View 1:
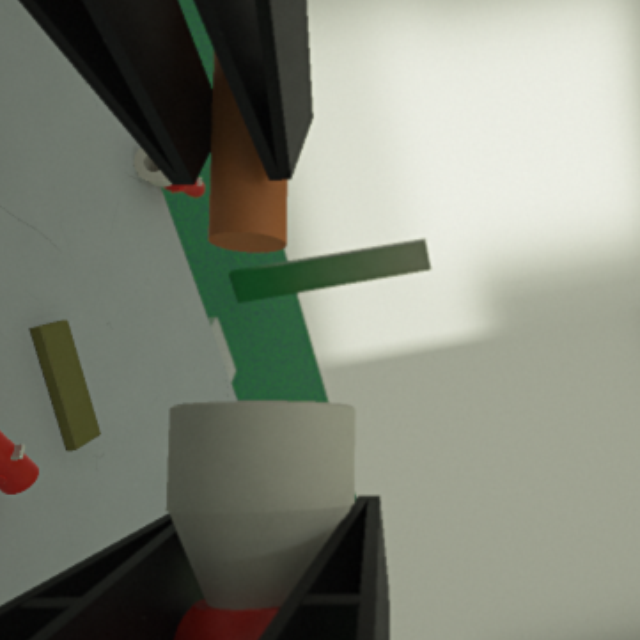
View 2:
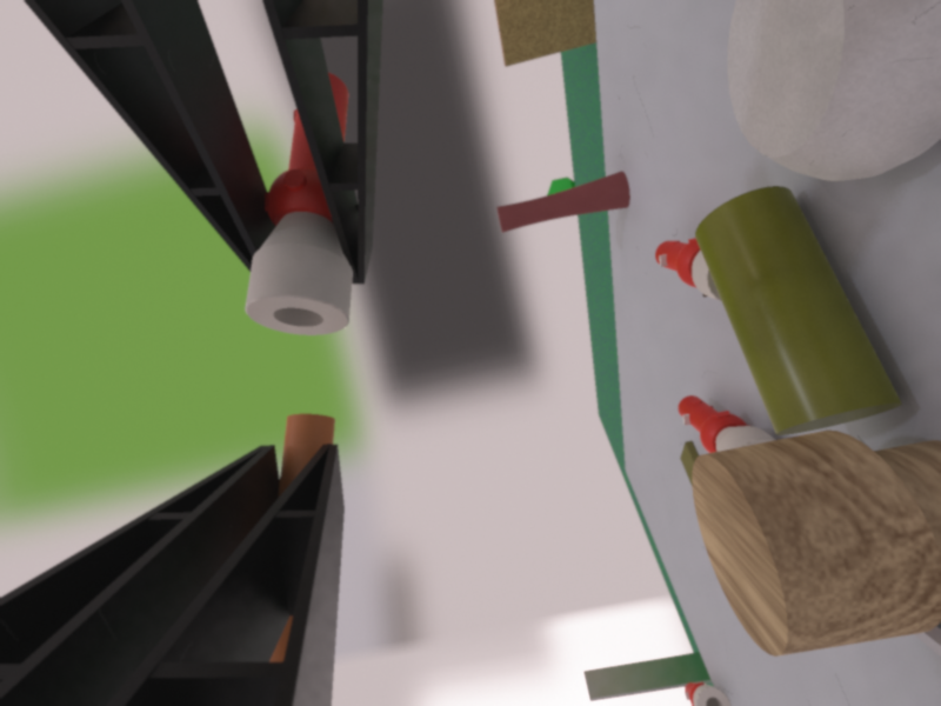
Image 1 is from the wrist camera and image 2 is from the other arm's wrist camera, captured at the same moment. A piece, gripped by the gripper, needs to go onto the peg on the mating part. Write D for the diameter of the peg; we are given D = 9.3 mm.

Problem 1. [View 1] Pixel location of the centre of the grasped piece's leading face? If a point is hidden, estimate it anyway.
(266, 407)

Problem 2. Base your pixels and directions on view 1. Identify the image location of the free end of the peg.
(248, 242)

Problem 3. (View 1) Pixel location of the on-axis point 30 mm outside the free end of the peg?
(242, 481)

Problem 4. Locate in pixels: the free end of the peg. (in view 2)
(311, 418)

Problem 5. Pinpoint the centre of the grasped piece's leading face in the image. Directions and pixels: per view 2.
(298, 317)

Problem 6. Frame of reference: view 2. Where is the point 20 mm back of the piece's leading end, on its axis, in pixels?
(307, 236)

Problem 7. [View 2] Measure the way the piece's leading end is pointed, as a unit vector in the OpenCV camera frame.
[0.01, 0.94, -0.33]

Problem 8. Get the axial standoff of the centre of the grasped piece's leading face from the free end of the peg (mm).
21.1

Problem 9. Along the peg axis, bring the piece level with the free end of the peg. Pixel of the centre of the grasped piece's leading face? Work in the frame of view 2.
(287, 416)

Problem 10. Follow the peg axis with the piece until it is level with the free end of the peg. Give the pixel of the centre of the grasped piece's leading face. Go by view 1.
(269, 235)

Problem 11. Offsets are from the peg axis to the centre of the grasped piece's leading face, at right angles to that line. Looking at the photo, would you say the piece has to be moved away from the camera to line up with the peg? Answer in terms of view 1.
Yes

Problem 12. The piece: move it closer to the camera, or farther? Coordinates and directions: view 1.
Farther
